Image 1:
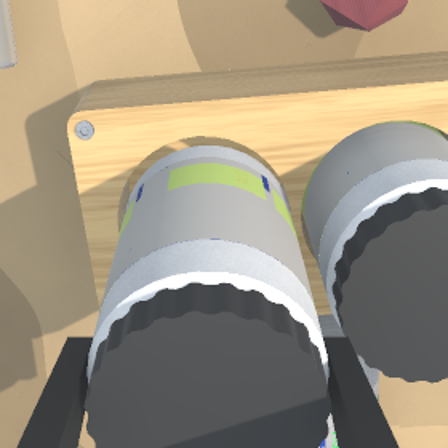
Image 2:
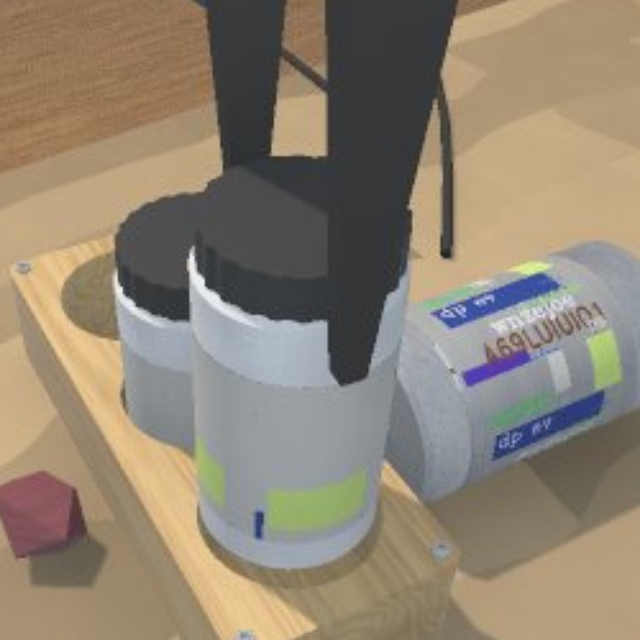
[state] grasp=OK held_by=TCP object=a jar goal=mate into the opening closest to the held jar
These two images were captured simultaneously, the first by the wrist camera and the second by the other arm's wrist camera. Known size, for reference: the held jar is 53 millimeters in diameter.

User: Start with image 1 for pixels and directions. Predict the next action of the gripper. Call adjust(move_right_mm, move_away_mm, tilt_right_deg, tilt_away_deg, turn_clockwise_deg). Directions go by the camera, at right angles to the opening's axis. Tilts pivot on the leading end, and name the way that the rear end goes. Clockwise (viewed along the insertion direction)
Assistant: adjust(-1.2, 0.7, 0, 0, 0)
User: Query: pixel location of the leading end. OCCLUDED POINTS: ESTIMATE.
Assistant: [207, 226]
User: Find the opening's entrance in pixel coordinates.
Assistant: [204, 223]
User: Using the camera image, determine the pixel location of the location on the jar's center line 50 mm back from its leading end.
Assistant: [207, 299]
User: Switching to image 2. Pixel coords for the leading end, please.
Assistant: [286, 500]
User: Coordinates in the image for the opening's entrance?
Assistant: [289, 510]
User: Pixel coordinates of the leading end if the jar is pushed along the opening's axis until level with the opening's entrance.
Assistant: [286, 508]
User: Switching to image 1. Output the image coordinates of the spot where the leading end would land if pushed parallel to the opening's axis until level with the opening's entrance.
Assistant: [207, 221]
